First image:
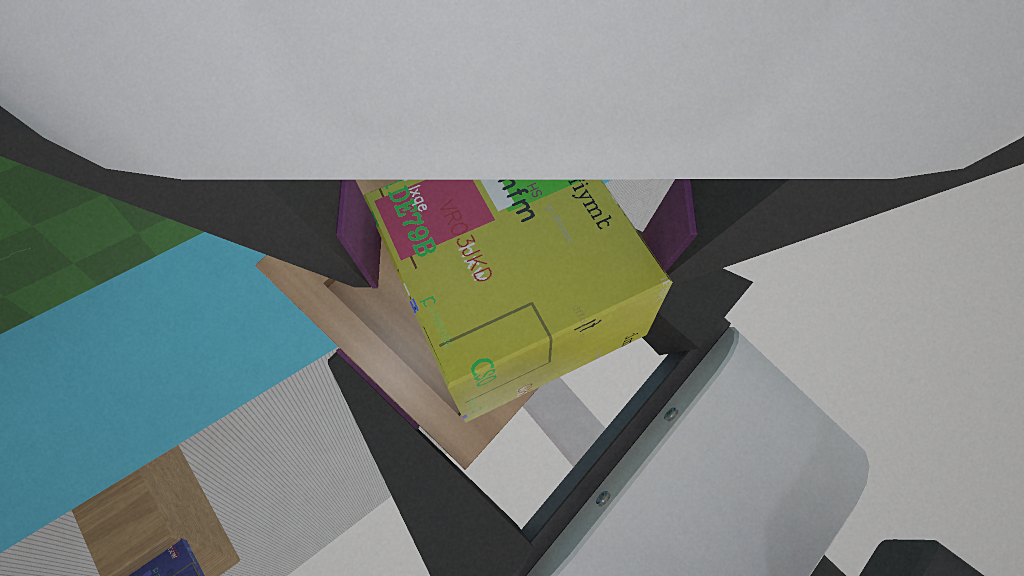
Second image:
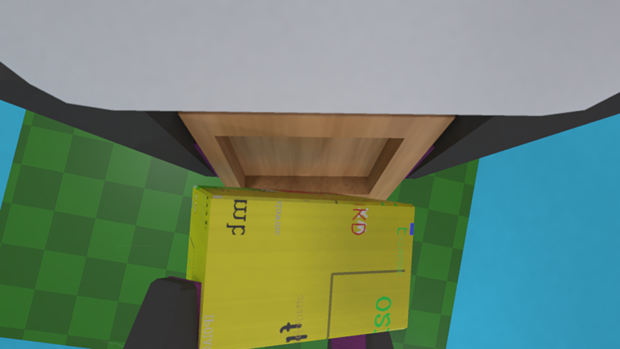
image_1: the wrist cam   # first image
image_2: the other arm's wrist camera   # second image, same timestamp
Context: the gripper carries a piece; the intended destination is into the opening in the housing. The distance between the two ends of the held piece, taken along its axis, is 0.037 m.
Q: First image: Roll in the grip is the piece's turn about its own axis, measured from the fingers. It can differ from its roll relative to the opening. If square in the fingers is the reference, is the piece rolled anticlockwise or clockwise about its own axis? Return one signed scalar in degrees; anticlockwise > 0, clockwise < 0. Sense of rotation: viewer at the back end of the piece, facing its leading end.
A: 25

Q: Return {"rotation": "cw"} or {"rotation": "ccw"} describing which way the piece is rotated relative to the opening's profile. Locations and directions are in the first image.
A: {"rotation": "cw"}

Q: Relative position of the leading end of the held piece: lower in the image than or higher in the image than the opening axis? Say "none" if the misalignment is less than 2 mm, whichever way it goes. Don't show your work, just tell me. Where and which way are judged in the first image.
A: lower

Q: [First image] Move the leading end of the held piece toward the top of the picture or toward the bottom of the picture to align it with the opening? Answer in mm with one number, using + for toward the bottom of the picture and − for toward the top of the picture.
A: -6

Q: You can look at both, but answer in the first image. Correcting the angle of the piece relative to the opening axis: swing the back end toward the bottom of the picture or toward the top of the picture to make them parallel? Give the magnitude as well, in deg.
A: down, 16°

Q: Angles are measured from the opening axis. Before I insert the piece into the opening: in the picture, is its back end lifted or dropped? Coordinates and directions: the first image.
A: Lifted
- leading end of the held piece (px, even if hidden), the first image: (514, 296)
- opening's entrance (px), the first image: (457, 283)
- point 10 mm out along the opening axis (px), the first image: (460, 278)
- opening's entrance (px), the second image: (307, 171)
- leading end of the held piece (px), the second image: (288, 193)
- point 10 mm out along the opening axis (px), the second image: (307, 194)
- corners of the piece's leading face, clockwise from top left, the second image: (195, 185), (327, 192), (411, 204), (214, 195)
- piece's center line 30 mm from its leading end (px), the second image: (282, 280)
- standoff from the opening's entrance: 14 mm
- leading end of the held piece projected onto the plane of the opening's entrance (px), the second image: (289, 155)
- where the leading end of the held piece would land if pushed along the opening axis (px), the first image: (506, 302)

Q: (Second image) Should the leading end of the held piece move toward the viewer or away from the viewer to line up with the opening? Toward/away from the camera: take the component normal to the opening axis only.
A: away

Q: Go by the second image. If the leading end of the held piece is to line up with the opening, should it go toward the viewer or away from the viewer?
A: away

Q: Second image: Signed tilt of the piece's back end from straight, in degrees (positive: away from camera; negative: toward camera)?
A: +20°

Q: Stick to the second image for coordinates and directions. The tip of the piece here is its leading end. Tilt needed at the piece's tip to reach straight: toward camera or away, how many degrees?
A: Away, 20°
